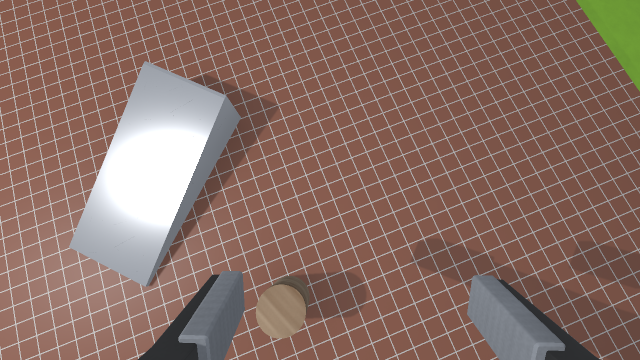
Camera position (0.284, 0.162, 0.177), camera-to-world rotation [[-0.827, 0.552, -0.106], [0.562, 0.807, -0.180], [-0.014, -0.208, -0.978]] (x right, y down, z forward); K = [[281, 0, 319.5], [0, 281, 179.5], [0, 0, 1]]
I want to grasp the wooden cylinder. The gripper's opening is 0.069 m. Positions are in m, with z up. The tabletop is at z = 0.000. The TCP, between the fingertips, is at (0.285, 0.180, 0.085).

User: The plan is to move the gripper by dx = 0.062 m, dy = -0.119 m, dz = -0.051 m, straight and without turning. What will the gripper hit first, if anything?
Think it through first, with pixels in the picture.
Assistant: Path of the gripper's tip: (355, 292) to (122, 149)
Height above the table: 0.085 m to 0.034 m
Nothing is in the way.
Answer: Nothing
